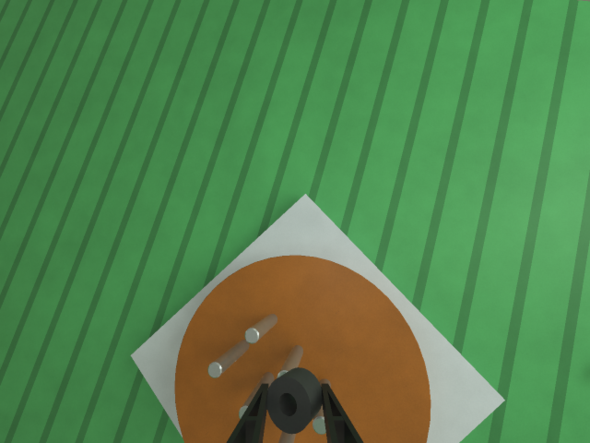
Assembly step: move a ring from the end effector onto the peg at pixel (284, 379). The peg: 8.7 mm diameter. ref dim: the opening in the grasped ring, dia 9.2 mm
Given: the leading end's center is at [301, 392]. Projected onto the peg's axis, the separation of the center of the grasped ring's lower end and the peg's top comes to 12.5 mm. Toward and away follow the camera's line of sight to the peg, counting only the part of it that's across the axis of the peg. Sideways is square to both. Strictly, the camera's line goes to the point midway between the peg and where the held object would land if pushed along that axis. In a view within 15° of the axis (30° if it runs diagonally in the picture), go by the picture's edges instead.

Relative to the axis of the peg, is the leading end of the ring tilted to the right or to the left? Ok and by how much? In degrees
Right, 17 degrees
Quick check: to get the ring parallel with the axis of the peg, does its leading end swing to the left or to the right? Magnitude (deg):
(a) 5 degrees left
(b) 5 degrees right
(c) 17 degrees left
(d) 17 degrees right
c
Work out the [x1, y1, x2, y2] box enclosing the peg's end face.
[278, 371, 291, 386]
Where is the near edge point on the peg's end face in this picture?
[287, 372]
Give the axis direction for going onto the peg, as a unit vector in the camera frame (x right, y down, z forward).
[0.15, 0.17, 0.97]
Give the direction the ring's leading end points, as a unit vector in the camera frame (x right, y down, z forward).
[0.44, 0.20, 0.87]
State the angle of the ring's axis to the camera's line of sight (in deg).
31 degrees
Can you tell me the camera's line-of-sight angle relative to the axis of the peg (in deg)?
23 degrees
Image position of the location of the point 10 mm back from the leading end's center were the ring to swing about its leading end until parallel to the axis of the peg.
[298, 402]
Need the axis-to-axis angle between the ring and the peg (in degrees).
18 degrees
